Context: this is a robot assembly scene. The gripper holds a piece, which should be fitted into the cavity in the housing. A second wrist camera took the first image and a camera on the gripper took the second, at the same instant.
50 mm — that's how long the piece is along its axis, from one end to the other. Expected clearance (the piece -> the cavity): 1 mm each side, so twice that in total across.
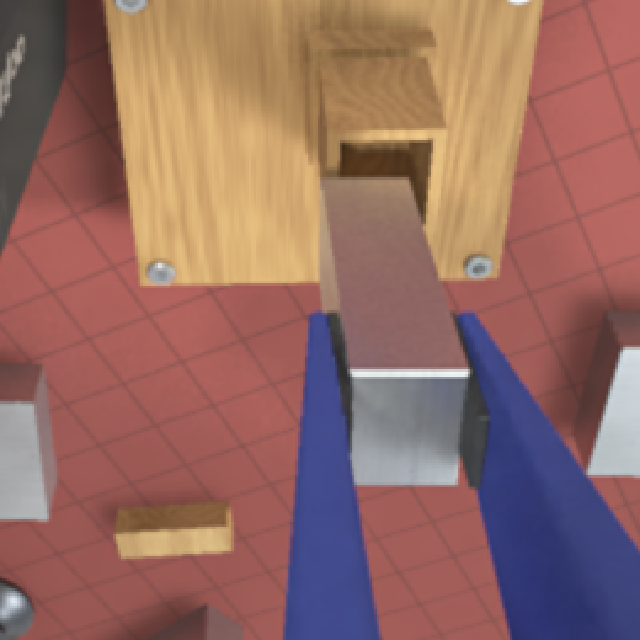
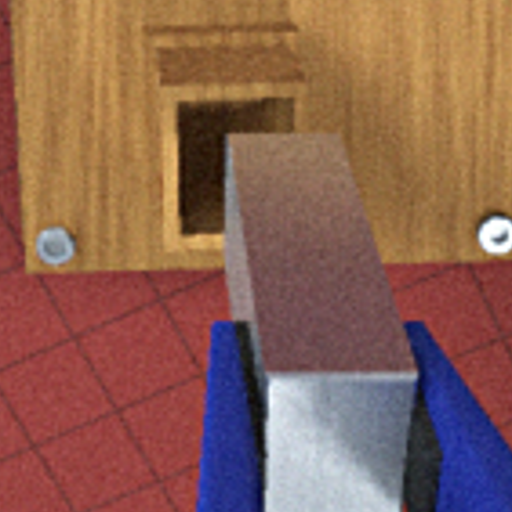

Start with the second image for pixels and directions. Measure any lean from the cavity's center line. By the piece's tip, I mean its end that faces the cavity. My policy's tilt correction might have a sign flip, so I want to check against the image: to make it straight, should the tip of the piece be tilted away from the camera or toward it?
The tip should be tilted away from the camera.

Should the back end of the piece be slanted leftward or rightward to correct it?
It should be slanted rightward.

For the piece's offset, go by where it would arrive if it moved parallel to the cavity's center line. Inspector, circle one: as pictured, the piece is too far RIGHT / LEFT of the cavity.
Right
